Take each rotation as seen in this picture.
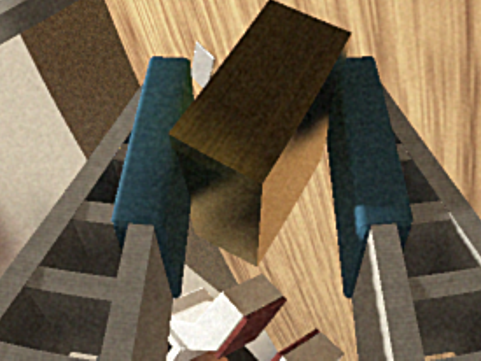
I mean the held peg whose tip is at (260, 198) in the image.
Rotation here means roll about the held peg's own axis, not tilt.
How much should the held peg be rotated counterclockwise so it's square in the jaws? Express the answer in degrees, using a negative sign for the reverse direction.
29
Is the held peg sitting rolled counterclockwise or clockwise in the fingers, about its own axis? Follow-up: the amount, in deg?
Clockwise, 29 deg
